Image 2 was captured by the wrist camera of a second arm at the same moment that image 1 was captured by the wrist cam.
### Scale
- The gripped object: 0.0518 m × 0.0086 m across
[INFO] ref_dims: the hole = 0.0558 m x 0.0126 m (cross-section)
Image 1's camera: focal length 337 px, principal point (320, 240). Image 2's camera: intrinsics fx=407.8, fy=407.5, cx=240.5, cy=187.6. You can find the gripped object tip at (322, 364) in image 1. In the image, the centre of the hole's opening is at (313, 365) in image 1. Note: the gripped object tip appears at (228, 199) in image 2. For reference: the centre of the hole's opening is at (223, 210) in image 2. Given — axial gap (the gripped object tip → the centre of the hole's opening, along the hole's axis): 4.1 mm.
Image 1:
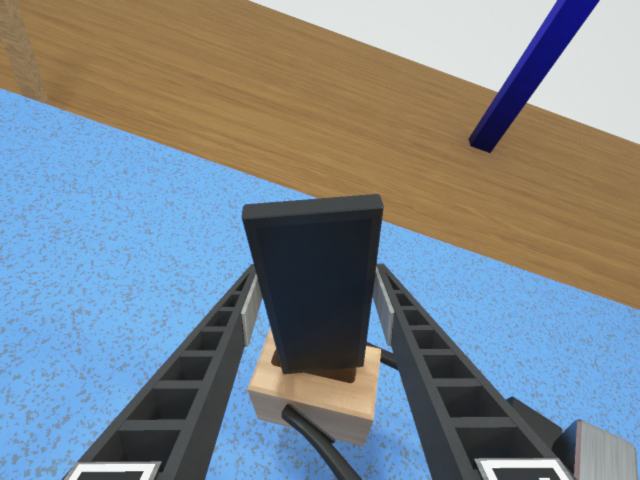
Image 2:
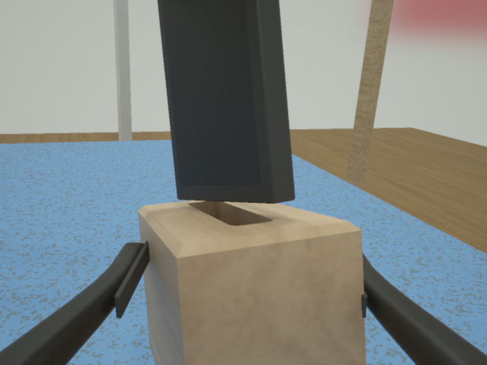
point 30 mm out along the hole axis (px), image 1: (313, 342)
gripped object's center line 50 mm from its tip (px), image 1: (320, 322)
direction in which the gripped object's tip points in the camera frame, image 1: [0.04, 0.71, 0.70]
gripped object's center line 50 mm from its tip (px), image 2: (212, 36)
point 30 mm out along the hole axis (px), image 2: (217, 117)
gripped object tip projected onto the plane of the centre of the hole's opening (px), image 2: (229, 213)
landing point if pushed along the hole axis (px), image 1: (322, 367)
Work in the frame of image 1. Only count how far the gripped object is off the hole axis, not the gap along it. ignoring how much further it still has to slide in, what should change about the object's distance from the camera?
make it farther
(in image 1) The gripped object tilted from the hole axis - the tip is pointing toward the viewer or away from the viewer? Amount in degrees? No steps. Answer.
away, 0.3°
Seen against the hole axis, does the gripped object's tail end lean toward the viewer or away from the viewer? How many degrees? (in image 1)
toward, 0.3°
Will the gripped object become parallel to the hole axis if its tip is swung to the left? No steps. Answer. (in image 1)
yes
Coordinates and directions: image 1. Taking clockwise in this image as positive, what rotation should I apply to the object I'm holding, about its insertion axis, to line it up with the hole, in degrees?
+17.7°
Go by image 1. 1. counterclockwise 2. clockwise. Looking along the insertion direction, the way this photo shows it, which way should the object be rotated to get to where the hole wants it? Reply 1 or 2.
2
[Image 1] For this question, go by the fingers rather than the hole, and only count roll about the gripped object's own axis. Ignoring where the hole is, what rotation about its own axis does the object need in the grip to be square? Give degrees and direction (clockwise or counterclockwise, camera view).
4.2° clockwise
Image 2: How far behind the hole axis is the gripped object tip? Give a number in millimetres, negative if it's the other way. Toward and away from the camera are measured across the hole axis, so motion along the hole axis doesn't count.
-5.9
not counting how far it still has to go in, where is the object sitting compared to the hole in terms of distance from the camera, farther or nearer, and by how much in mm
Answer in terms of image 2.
nearer, 5.9 mm
